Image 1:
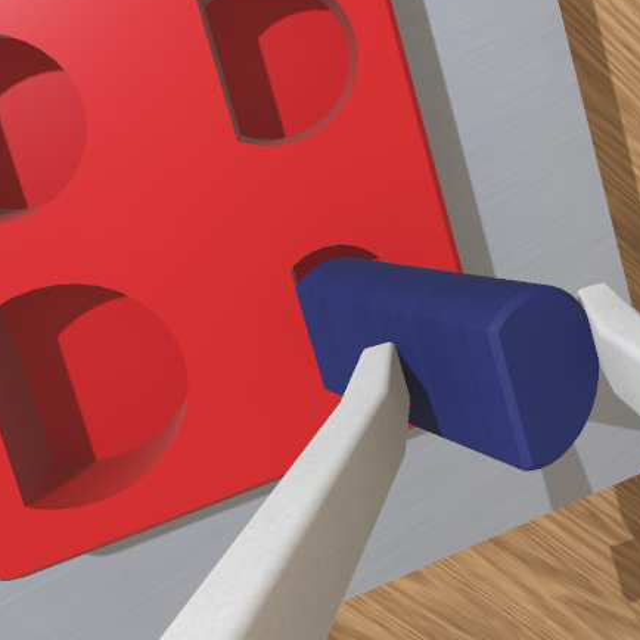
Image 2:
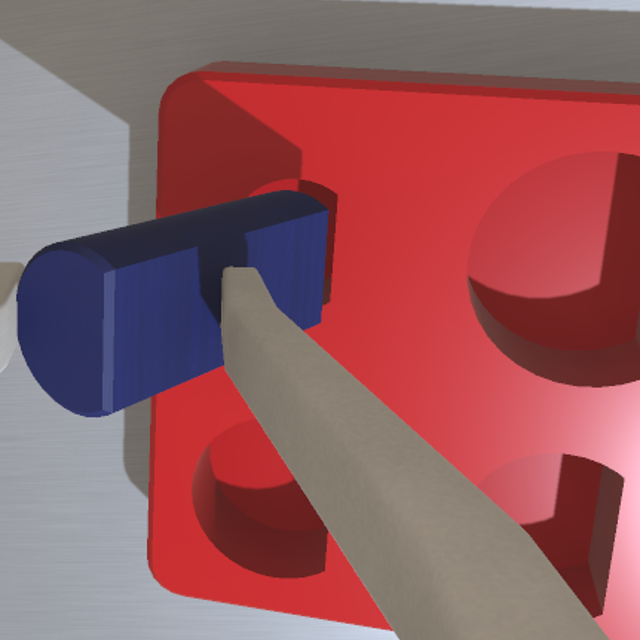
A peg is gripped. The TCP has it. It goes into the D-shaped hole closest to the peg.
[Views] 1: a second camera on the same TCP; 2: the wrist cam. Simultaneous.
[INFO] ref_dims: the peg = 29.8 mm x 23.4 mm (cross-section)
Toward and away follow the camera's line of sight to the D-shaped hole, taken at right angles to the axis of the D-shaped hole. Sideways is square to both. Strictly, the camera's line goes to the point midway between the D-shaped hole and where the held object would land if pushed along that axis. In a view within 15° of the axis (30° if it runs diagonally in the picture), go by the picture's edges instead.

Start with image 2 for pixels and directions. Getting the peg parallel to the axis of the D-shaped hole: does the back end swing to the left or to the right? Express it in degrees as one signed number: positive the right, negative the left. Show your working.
Leading end at [293, 258]
50 mm back along its center line: [137, 309]
If it were straight, that would be at [257, 338]
The difference has a component of 122.7 px to the left
At about 5.81 px/mm, that's 122.7 / 5.81 = 21.1 mm
Its back end leans asin(21.1 / 50) = 25° that way, so its leading end points to the right
Answer: 25
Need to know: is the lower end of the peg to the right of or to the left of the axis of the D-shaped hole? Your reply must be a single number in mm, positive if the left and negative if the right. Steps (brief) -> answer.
Leading end at [293, 258], D-shaped hole at [294, 245]
Gap along the axis ≈ 11.0 mm
Pushed straight in, it lands at [299, 245]
Its miss has a component of 4.5 px to the right
Scale that way ≈ 4.5 px/mm
Offset = 4.5 / 4.5 = 1.0 mm
Answer: -1.0
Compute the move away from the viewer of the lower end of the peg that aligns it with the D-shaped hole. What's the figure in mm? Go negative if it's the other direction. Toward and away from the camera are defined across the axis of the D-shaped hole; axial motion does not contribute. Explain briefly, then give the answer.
Image 2: leading end at [293, 258], D-shaped hole at [294, 245]
Image 1: leading end at [338, 321], D-shaped hole at [339, 305]
Let g be the gap along the axis, d the offset away from image 2's camera, and s the offset to the right in image 2
s ≈ 1.0 mm
In image 2 it looks 2.5 mm out along the axis: 0.28 g + 0.96 d - 0.01 s = 2.5
In image 1 it looks 3.4 mm out along the axis: 0.29 g - 0.89 d - 0.35 s = 3.4
Solving: g = 11.1 mm, d = -0.6 mm
Answer: 0.6
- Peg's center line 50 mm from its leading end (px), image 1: [479, 359]
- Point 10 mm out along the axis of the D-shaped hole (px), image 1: [342, 317]
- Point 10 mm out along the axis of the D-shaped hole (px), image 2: [288, 257]
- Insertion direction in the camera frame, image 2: [0.23, -0.25, 0.94]
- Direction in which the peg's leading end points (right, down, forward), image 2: [0.64, -0.17, 0.75]
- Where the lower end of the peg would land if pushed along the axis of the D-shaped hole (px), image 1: [334, 308]
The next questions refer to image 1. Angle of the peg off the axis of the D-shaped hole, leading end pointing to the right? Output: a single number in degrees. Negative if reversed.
-26
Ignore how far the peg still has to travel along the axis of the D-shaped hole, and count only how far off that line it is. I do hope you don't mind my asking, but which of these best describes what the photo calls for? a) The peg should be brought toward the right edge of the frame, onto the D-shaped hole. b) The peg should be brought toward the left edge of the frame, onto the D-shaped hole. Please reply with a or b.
a
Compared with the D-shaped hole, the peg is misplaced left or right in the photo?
Left
